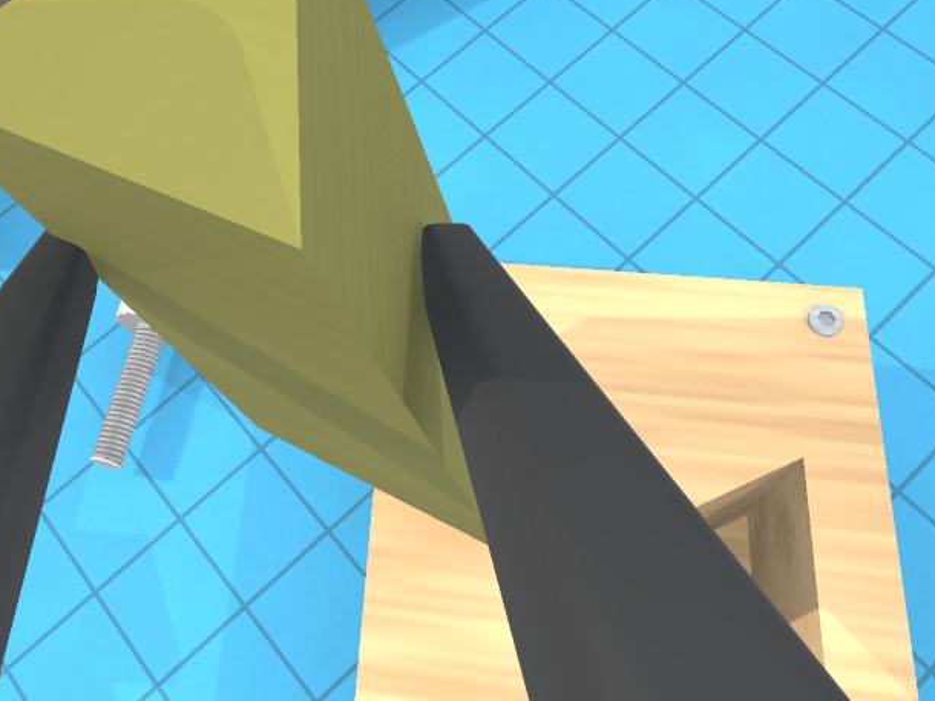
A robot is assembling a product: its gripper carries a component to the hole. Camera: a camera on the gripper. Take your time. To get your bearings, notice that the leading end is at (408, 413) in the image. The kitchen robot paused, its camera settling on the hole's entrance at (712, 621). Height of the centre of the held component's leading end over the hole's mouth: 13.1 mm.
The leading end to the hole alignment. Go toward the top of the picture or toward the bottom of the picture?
Down

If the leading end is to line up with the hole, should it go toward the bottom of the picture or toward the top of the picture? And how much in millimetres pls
24 mm down

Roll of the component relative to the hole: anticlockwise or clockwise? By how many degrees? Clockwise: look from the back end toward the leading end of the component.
8.3° anticlockwise

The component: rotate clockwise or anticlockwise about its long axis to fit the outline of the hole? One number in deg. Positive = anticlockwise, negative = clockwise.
-8.3

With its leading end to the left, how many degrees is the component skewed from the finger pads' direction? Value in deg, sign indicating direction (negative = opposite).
-18.1

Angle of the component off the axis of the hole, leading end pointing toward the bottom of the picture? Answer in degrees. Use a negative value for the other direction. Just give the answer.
0.8

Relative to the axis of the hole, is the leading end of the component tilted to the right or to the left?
Right

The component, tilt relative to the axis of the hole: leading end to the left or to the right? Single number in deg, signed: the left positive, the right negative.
-9.3

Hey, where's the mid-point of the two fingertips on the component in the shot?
(259, 254)

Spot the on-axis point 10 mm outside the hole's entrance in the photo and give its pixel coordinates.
(729, 609)

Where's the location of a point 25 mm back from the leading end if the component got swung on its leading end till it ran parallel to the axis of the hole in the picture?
(400, 347)

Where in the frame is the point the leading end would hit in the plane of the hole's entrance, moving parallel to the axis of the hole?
(412, 441)
